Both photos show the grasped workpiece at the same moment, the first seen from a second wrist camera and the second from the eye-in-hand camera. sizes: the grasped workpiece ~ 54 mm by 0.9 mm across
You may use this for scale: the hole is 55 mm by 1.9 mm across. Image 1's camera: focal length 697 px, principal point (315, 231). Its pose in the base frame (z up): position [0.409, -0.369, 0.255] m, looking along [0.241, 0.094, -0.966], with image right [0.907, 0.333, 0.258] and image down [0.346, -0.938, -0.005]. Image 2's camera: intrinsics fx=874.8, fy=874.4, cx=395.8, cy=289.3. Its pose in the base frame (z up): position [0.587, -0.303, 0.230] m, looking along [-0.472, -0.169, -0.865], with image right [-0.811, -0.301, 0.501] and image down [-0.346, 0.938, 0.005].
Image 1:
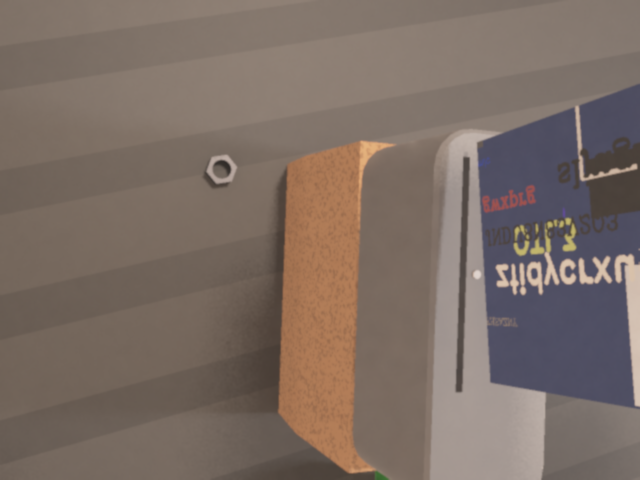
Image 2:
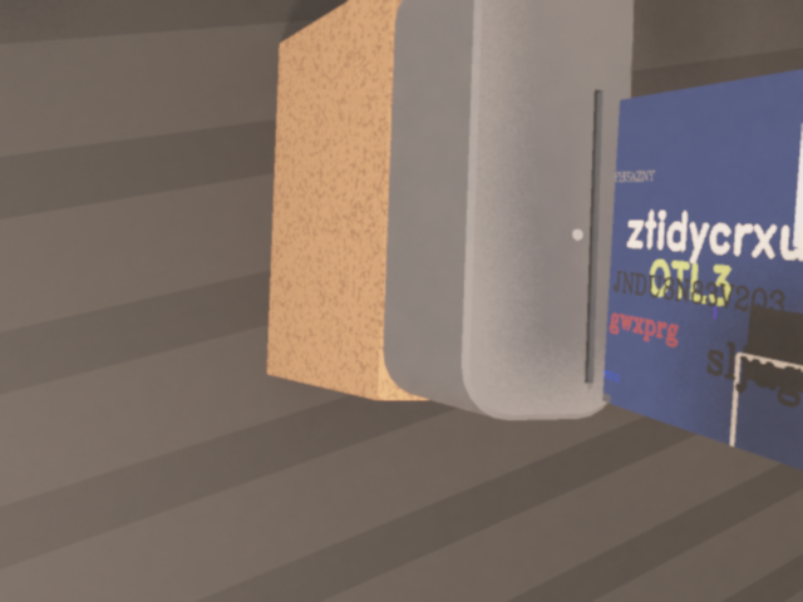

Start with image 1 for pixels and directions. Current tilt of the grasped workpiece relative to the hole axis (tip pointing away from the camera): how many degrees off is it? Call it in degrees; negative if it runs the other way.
1
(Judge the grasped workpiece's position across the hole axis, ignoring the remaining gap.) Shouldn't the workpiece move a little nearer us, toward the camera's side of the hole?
Yes
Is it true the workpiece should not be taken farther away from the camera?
Yes
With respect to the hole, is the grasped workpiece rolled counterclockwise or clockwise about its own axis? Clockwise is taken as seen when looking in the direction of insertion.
Counterclockwise
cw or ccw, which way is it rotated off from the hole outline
ccw
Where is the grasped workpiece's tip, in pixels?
(484, 260)
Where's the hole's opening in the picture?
(462, 274)
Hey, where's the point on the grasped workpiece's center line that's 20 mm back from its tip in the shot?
(544, 255)
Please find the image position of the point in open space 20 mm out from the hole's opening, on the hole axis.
(518, 279)
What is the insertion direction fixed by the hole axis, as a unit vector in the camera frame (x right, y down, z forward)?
[-0.38, 0.00, 0.92]
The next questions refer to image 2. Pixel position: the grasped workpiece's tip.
(612, 252)
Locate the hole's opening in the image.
(594, 236)
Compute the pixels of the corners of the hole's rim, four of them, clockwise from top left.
(594, 91), (603, 92), (593, 380), (584, 380)
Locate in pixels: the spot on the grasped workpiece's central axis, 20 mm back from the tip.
(689, 259)
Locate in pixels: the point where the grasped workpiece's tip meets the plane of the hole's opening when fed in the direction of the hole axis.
(589, 254)
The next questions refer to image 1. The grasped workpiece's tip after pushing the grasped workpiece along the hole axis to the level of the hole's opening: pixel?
(466, 259)
